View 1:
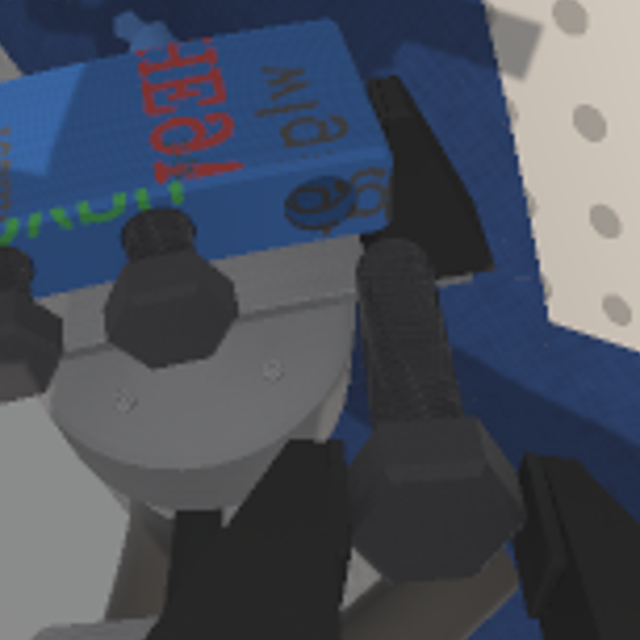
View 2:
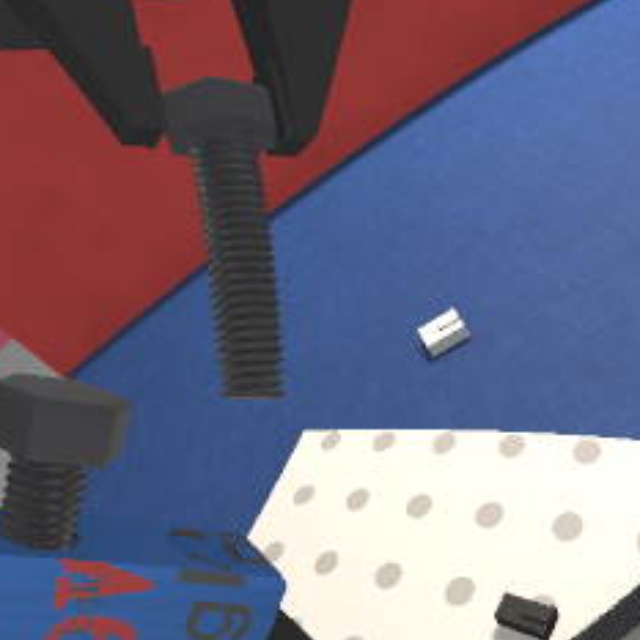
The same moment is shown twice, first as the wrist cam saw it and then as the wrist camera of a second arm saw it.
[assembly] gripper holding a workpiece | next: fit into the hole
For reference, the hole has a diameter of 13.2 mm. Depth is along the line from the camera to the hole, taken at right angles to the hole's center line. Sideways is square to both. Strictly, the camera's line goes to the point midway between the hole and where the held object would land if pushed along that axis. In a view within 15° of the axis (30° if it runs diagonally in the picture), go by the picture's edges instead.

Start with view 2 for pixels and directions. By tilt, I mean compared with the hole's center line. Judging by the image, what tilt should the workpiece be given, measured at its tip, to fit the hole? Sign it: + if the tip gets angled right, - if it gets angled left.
-17°
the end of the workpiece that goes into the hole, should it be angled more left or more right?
left
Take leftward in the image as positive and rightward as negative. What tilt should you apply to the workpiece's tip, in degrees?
17°
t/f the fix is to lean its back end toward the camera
true
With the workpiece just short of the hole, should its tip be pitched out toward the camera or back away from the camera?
Back away from the camera
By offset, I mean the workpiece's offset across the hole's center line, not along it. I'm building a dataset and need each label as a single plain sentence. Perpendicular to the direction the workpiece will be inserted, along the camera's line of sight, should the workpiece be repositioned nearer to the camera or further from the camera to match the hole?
It should be repositioned nearer to the camera.
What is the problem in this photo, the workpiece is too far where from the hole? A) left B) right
B
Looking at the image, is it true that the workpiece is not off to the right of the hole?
No
